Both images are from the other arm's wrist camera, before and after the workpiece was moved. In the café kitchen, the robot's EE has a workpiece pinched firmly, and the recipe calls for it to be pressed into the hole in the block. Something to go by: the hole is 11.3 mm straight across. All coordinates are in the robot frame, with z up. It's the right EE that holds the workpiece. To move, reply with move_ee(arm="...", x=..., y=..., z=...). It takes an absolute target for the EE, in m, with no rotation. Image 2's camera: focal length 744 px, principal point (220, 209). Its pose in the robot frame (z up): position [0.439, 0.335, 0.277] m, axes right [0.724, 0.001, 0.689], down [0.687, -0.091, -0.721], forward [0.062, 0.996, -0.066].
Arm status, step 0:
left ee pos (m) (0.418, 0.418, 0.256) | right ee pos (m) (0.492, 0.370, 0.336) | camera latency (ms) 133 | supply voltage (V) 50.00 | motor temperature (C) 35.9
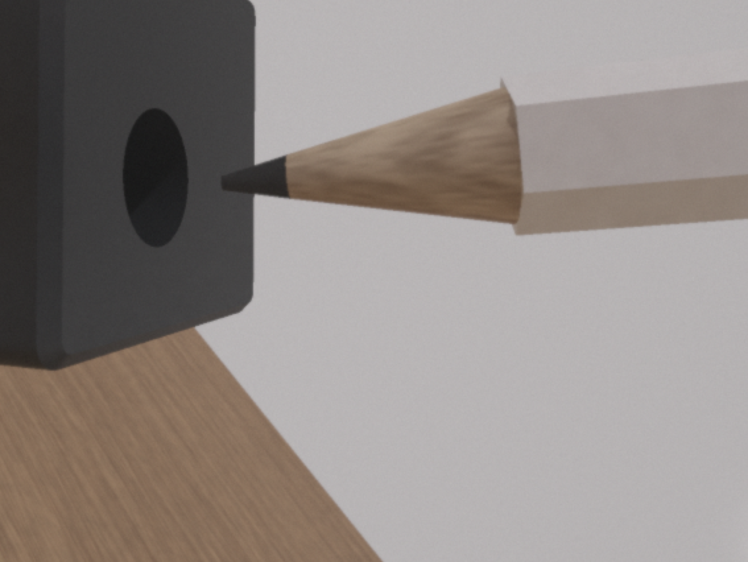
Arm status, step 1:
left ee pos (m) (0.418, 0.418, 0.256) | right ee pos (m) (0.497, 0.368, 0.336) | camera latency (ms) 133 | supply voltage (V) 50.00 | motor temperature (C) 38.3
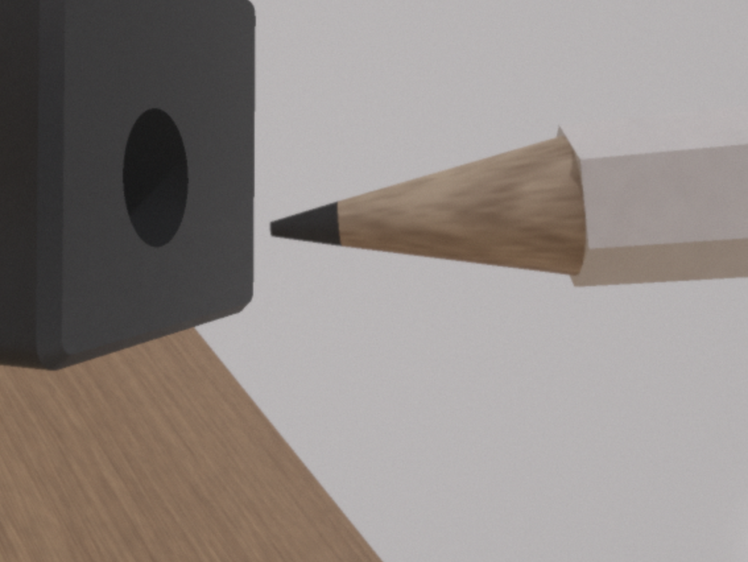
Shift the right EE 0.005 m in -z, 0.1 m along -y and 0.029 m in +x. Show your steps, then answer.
Now at (0.497, 0.368, 0.336)
Move by (0.029, -0.100, -0.005)
x: 0.497 + 0.029 = 0.526
y: 0.368 - 0.100 = 0.268
z: 0.336 - 0.005 = 0.331
Final answer: move_ee(arm="right", x=0.526, y=0.268, z=0.331)
